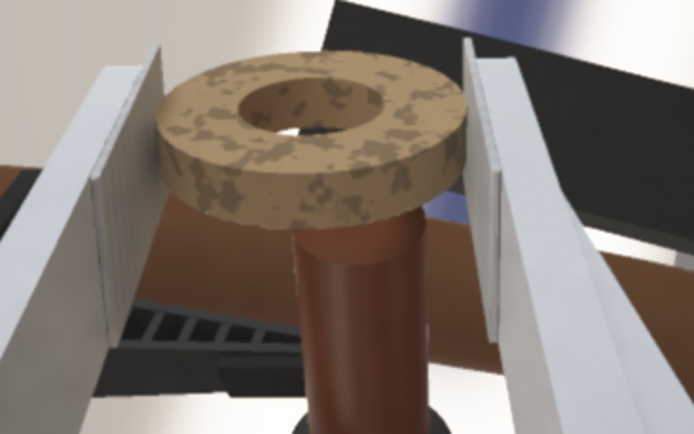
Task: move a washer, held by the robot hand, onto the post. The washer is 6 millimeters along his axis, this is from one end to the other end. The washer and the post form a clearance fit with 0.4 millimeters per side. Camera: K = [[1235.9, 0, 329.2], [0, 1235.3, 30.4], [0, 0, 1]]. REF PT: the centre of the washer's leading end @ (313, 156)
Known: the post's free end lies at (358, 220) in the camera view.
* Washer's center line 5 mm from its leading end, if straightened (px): (310, 120)
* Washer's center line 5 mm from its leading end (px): (311, 115)
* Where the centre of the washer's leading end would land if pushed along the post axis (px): (317, 218)
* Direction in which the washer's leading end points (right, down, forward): [0.03, 0.94, 0.33]
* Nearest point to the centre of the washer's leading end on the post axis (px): (355, 158)
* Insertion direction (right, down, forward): [0.05, 0.86, 0.50]
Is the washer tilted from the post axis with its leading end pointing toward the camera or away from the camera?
Toward
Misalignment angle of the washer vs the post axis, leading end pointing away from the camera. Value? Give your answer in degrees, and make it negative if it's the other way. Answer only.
-11
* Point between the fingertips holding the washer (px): (314, 111)
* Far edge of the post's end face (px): (355, 179)
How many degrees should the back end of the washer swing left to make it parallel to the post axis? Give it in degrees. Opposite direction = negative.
1
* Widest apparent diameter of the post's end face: 134 px
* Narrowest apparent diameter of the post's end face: 85 px
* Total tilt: 11°
